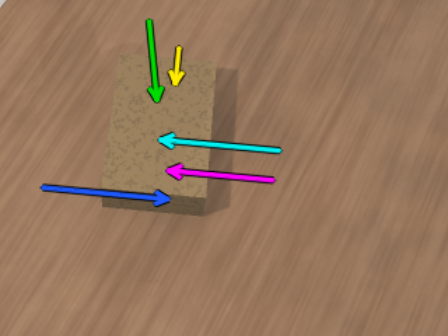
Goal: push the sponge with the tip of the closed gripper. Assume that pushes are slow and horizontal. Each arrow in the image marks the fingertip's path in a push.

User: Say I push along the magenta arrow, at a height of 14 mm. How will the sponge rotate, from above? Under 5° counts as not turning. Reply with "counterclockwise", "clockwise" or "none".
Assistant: clockwise

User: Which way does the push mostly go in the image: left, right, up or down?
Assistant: left
